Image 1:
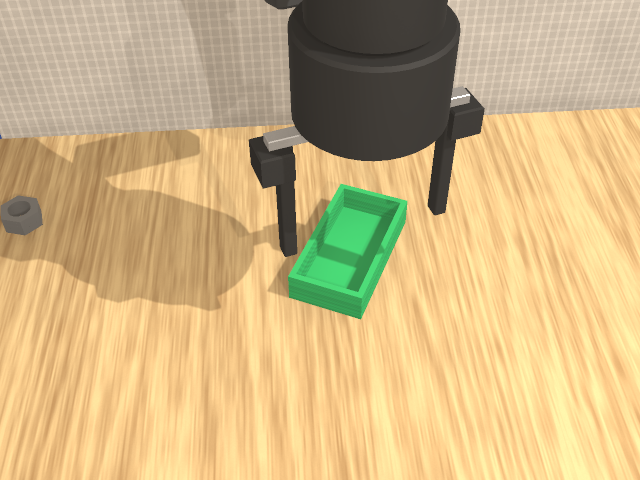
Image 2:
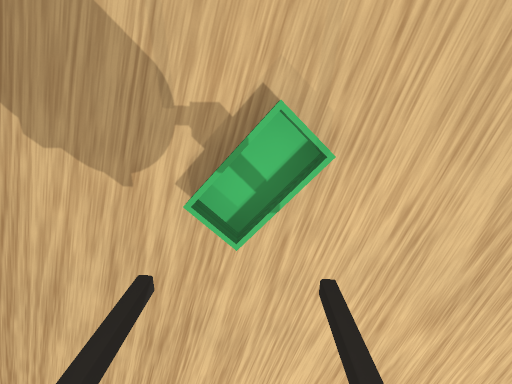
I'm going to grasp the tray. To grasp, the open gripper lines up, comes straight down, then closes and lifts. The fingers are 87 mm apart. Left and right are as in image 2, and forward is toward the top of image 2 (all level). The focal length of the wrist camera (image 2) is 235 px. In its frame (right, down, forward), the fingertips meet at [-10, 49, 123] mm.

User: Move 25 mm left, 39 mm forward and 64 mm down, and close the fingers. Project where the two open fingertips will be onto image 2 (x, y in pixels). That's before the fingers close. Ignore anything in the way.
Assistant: [150, 180] and [268, 182]

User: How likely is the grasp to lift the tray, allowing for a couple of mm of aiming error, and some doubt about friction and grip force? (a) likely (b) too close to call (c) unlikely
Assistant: a

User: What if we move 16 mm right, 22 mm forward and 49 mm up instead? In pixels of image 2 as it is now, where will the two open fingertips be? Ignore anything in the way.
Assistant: [126, 332] and [419, 339]

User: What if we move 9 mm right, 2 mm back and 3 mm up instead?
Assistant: [169, 290] and [338, 293]
